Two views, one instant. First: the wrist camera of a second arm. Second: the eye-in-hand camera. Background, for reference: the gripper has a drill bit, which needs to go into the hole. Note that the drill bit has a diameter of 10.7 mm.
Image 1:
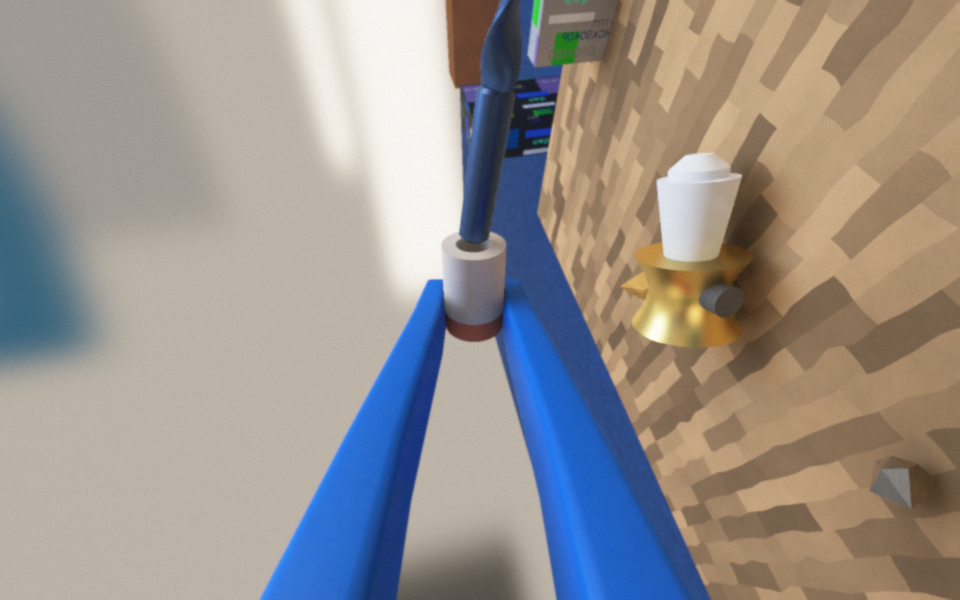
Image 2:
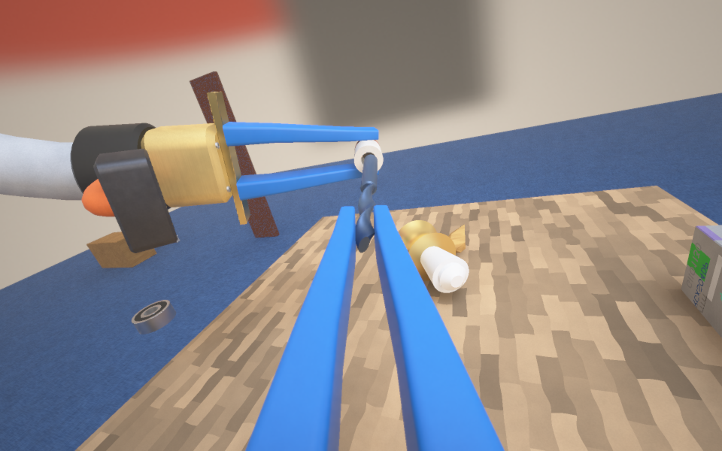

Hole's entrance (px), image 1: [473, 243]
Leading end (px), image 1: [473, 237]
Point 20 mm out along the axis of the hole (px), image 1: [473, 187]
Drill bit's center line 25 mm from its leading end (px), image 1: [484, 166]
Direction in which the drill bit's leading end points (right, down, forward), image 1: [-0.14, 0.76, 0.63]
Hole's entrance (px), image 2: [368, 160]
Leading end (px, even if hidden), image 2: [370, 160]
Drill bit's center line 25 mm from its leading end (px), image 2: [369, 174]
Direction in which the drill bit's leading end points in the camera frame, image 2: [0.06, -0.58, 0.81]
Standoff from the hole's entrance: 1.8 mm
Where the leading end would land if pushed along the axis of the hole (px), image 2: [370, 160]
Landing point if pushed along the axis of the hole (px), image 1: [473, 241]

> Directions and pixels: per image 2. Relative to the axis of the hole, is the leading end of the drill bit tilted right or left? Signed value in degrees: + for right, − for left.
4

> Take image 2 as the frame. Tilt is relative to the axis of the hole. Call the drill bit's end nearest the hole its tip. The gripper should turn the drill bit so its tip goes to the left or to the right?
So the tip goes to the left.

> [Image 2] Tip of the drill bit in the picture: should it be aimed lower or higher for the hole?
lower

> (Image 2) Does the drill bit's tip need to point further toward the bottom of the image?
Yes

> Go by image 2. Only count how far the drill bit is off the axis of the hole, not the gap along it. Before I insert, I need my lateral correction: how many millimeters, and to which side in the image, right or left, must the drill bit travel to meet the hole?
1.7 mm, left

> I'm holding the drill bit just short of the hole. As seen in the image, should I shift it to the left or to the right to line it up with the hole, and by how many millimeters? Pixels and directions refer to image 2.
To the left, 1.7 mm
